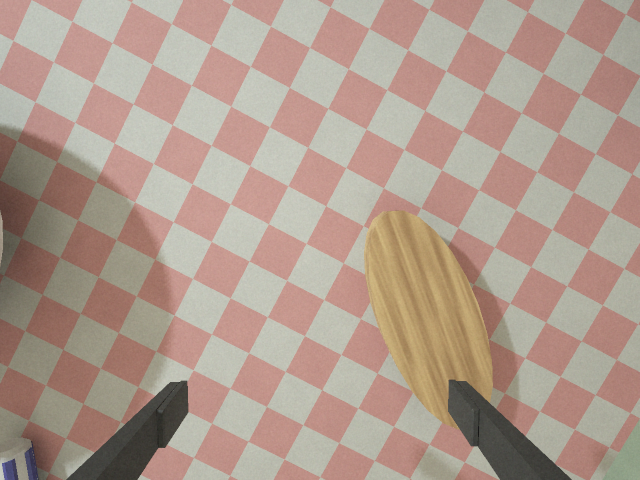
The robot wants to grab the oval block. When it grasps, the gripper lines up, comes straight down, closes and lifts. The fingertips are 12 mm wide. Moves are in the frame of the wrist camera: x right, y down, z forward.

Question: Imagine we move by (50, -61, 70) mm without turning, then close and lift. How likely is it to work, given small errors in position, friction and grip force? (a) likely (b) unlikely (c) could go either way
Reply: c
